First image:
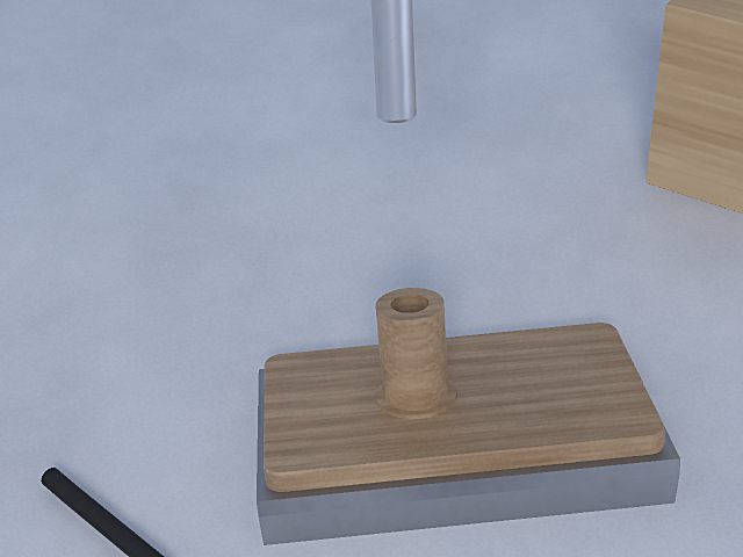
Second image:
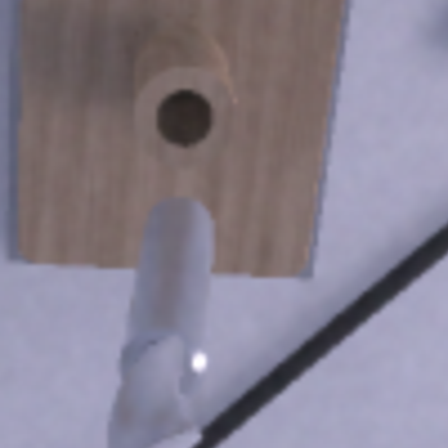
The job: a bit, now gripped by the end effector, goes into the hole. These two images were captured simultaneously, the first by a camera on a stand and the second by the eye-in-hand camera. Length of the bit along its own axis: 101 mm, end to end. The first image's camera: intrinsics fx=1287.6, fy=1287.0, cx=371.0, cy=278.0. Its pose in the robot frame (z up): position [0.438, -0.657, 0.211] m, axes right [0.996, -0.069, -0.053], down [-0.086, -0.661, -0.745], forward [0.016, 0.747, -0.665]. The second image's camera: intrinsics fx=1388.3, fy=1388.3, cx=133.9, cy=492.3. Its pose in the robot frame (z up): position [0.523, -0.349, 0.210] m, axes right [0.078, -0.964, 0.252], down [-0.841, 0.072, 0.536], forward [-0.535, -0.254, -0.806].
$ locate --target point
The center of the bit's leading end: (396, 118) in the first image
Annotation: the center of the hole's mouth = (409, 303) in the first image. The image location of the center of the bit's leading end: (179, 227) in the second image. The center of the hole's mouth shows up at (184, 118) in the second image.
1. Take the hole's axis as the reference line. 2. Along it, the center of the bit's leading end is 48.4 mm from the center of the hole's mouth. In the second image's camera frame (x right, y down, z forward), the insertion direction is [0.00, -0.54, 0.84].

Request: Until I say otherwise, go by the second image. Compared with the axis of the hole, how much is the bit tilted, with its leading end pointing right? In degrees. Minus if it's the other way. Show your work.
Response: Leading end at (179, 227)
50 mm back along its center line: (159, 389)
If it were straight, that would be at (192, 404)
The difference has a component of 31.3 px left
At about 9.35 px/mm, that's 31.3 / 9.35 = 3.3 mm
Its back end leans asin(3.3 / 50) = 4° that way, so its leading end points right
Final answer: 4
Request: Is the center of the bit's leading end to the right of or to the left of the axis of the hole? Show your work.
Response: Leading end at (179, 227), hole at (184, 118)
Gap along the axis ≈ 48.4 mm
Pushed straight in, it lands at (171, 117)
Its miss has a component of 13.3 px left
Scale that way ≈ 6.0 px/mm
Offset = 13.3 / 6.0 = 2.2 mm
Final answer: left
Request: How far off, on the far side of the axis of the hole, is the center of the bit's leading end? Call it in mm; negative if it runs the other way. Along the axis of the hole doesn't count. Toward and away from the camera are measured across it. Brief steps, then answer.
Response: The second image: leading end at (179, 227), hole at (184, 118)
The first image: leading end at (396, 118), hole at (409, 303)
Let g be the gap along the axis, d the offset away from the second image's camera, and s the offset to the right in the second image
s ≈ -2.2 mm
In the second image it looks 14.3 mm out along the axis: 0.3 g + 0.95 d + 0.01 s = 14.3
In the first image it looks 43.7 mm out along the axis: 0.88 g - 0.11 d - 0.46 s = 43.7
Solving: g = 48.5 mm, d = -0.2 mm
Final answer: -0.2
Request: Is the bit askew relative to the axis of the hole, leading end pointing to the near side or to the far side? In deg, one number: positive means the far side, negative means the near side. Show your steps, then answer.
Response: If it were straight, the bit would be seen about 22° from end-on
It's seen about 20° from end-on
Its back end leans 22 - 20 = 2° to the near side, so its leading end points to the far side
Final answer: 2
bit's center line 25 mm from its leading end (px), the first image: (392, 12)
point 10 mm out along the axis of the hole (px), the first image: (407, 268)
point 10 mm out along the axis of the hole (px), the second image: (186, 138)
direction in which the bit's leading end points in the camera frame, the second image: [0.07, -0.51, 0.86]
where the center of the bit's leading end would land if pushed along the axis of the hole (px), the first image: (409, 299)
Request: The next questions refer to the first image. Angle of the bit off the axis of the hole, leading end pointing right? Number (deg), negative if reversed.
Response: -1
